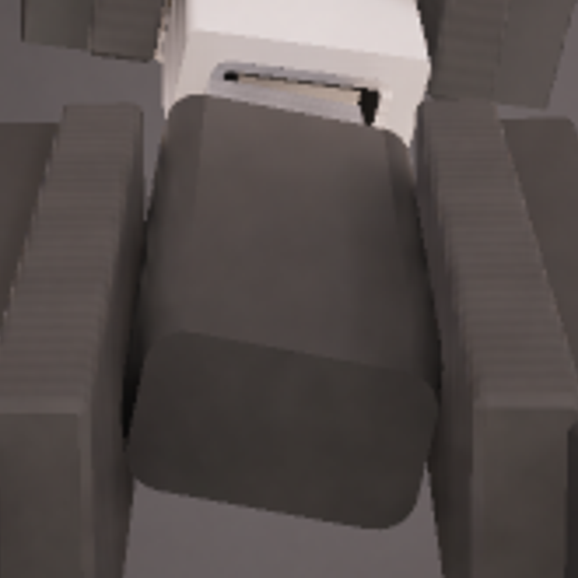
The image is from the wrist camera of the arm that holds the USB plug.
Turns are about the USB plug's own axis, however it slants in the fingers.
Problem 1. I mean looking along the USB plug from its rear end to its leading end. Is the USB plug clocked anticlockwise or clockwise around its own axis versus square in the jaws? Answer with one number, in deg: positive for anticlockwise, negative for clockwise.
-12
